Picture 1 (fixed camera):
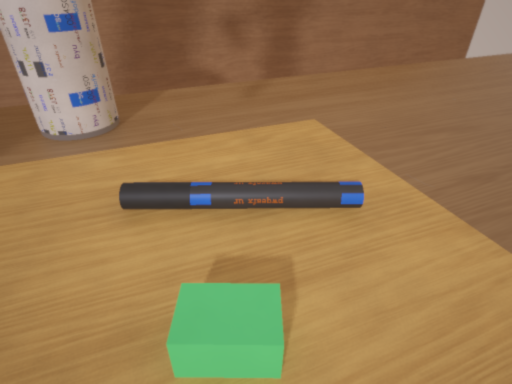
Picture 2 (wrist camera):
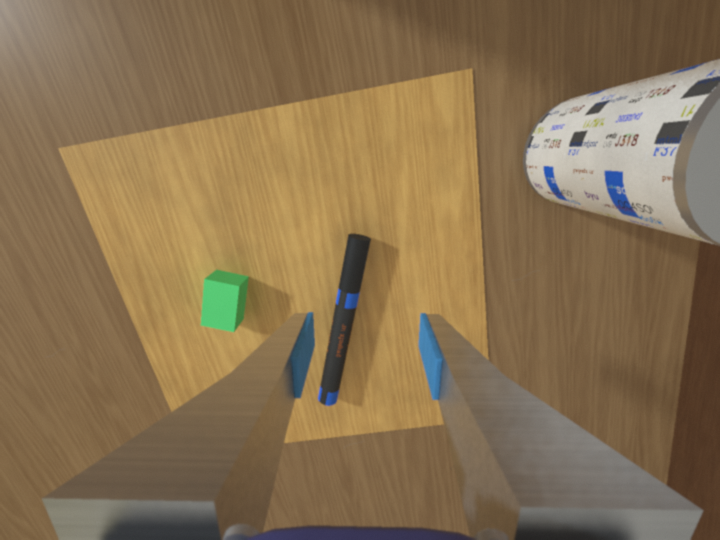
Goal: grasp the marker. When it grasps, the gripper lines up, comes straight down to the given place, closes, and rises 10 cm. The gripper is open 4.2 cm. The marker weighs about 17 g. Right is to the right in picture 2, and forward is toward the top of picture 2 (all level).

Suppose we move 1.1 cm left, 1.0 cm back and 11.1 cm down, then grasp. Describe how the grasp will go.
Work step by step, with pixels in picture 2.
Open fingertips: (322, 265) and (381, 265)
Their height above the table: 0.7 cm
Way in: clear.
The fingers overlap it by 0.9 cm from their tips.
Width at the pads: 1.8 cm
Once gripped, the pads press on it head-on.
Weight: about 17 g
Center of mass: (342, 324), 4.8 cm horizontally from the middle of where it's gripped
The pads can hold that.
Answer: It's held firmly, and lifts cleanly.
